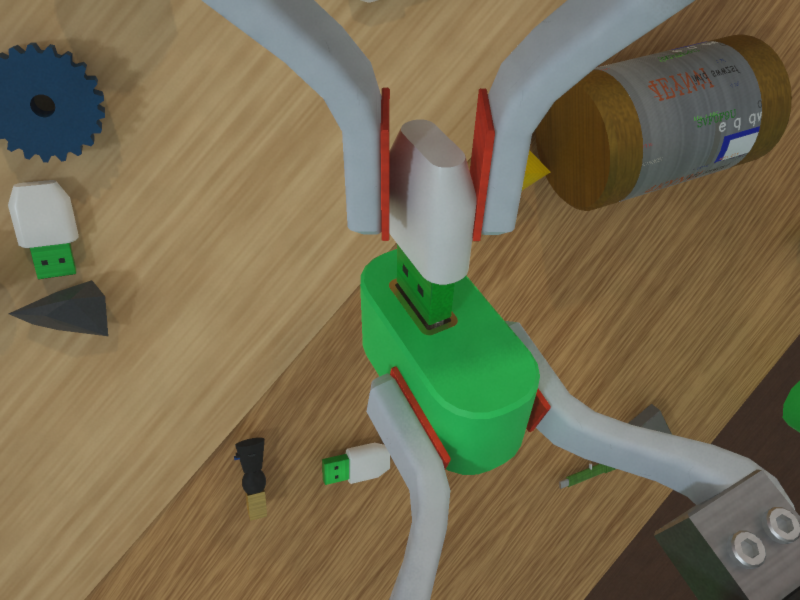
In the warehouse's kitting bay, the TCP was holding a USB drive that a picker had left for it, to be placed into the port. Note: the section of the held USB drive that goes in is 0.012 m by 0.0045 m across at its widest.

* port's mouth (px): (422, 302)
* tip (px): (423, 299)
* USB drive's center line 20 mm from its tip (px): (428, 210)
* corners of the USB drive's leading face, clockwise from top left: (395, 281), (417, 273), (451, 317), (429, 326)
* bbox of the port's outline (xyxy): [394, 275, 452, 331]
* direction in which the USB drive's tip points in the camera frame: [-0.01, 0.68, 0.73]
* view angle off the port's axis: 43°
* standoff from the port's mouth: 0.8 mm
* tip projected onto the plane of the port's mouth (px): (423, 302)
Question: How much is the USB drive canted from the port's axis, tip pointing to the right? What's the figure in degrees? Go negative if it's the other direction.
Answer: 0
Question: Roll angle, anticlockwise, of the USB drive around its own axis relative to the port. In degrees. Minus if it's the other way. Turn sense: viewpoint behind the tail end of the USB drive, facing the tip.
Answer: 0
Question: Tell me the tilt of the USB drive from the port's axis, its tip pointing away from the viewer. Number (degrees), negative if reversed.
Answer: 0
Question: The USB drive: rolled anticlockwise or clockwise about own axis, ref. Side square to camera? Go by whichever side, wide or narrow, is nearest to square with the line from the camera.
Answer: anticlockwise
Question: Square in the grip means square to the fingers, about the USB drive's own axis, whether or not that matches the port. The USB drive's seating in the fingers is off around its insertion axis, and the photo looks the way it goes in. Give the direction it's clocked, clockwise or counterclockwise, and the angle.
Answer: counterclockwise, 27°
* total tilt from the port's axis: 0°
